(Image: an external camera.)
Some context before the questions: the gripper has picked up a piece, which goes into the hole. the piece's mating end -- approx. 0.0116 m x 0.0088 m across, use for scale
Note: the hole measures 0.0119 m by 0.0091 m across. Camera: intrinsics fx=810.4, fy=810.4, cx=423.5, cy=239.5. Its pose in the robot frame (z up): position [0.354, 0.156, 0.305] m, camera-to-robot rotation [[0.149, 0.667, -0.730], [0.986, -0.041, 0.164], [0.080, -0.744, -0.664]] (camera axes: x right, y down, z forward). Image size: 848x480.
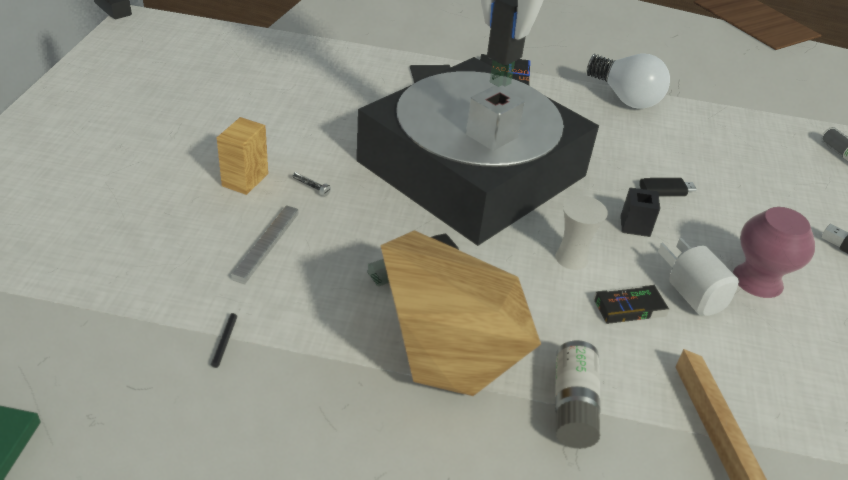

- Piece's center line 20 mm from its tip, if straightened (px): (506, 48)
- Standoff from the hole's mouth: 11.3 mm
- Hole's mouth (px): (497, 98)
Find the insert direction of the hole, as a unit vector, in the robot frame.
[0.00, 0.00, -1.00]
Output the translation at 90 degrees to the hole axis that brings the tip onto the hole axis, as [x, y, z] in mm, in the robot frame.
[-0.1, 0.0, 0.0]
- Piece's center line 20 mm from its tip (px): (505, 48)
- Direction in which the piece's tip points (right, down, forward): [-0.07, 0.75, 0.66]
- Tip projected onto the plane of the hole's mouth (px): (497, 99)
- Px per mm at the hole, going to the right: 1.8
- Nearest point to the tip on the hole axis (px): (500, 81)
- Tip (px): (500, 81)
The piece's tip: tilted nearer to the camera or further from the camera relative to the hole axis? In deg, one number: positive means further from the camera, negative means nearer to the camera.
0
